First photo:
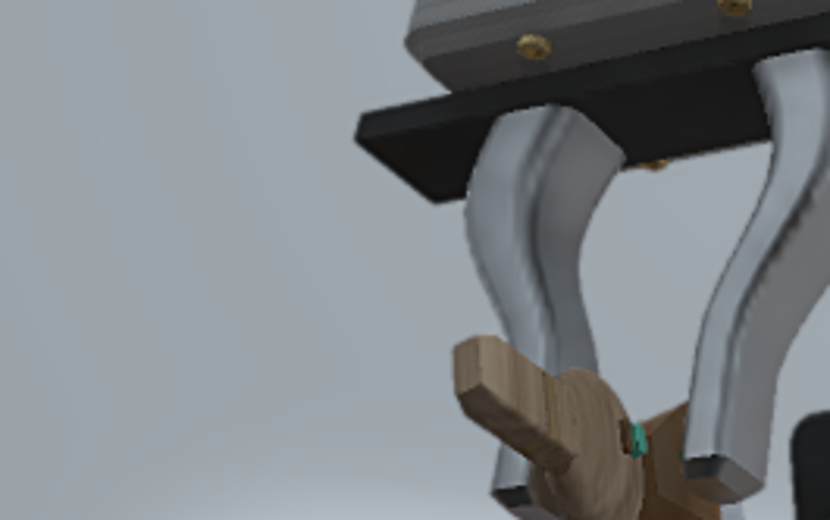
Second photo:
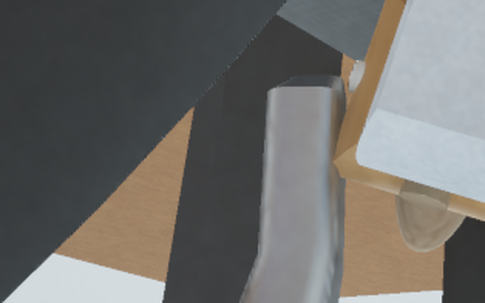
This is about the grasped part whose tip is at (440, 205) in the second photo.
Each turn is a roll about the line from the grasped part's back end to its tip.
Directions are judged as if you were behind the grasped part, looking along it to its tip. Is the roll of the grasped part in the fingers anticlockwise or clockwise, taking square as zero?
clockwise
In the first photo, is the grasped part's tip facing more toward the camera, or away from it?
toward
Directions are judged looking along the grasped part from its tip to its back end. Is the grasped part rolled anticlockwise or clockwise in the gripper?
anticlockwise
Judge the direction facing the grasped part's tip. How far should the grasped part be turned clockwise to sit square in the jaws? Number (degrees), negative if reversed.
17
